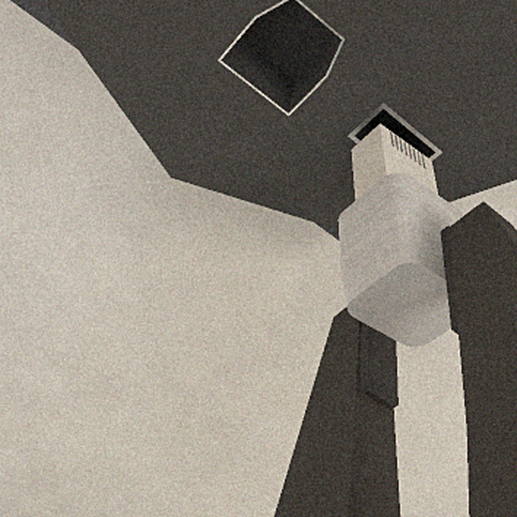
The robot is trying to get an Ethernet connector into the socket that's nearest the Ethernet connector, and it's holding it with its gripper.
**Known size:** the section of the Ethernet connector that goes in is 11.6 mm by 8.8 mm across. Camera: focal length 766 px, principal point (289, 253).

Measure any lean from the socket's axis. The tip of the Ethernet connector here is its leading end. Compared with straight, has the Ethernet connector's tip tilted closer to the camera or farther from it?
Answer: Closer to the camera.
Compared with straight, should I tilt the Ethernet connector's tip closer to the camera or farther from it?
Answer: Farther from the camera.
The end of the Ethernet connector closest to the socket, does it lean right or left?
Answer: It leans left.
